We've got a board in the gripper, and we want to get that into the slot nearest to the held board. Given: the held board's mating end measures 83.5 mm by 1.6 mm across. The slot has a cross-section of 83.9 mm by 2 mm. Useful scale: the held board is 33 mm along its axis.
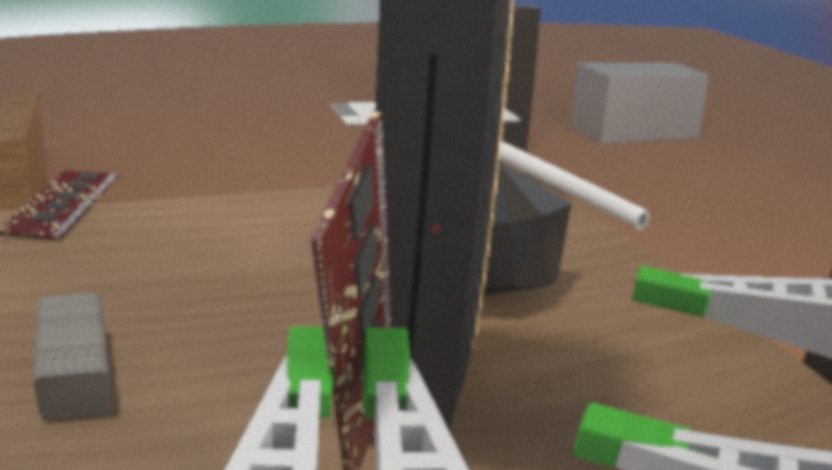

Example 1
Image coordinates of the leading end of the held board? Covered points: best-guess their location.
[385, 270]
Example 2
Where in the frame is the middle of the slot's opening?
[420, 225]
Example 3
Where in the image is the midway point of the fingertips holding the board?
[347, 339]
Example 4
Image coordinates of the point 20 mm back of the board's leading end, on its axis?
[356, 343]
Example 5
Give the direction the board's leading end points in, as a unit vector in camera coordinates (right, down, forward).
[0.36, -0.63, 0.69]
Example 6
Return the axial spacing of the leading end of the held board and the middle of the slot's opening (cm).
2.62
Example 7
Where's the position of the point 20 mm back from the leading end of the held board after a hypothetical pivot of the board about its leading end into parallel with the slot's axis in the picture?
[361, 316]
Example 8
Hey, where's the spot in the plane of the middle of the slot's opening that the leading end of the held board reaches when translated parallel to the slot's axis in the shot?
[408, 224]
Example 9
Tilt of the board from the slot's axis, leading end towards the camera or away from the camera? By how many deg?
21 deg towards
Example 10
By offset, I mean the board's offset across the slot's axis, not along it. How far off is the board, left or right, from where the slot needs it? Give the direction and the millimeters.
2.9 mm left
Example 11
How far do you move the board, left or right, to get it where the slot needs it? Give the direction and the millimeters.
2.9 mm right
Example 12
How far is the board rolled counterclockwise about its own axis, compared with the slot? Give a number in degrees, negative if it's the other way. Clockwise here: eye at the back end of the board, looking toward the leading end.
0
